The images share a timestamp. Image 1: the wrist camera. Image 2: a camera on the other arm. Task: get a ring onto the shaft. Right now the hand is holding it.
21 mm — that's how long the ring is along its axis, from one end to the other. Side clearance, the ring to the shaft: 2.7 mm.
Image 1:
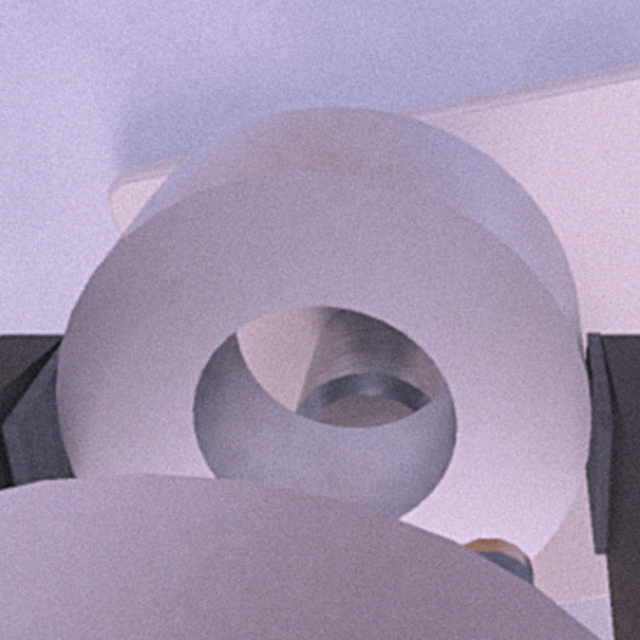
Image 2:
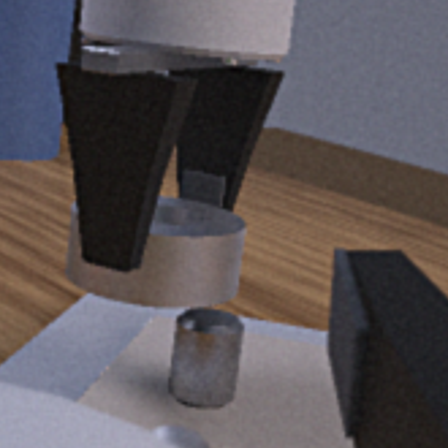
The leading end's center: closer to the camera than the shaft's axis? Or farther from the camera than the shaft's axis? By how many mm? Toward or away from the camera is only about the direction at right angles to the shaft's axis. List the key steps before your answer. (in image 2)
Image 2: leading end at (151,281), shaft at (211,316)
Image 1: leading end at (350,329), shaft at (369,452)
Let g be the gap along the axis, d the offset away from image 2's camera, and s the offset to the right in image 2
s ≈ -19.2 mm
In image 2 it looks 8.5 mm out along the axis: 0.95 g + 0.31 d + 0.01 s = 8.5
In image 1 it looks -4.7 mm across the axis (right is positive): 0.82 d + 0.58 s = -4.7
Solving: g = 6.6 mm, d = 7.8 mm
So: Farther, 7.8 mm

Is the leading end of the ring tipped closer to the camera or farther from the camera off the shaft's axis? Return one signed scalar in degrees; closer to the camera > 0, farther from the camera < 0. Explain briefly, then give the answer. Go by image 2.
If it were straight, the ring would be seen about 74° from end-on
It's seen about 74° from end-on
Its tail end leans 74 - 74 = 0°
So: 0
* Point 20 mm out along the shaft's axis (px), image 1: (351,547)
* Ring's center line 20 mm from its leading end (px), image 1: (327,418)
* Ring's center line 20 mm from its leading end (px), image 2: (158,217)
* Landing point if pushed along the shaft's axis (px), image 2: (149,301)
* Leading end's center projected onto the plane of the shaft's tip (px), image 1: (356,305)

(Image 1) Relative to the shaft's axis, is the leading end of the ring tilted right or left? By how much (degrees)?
0°
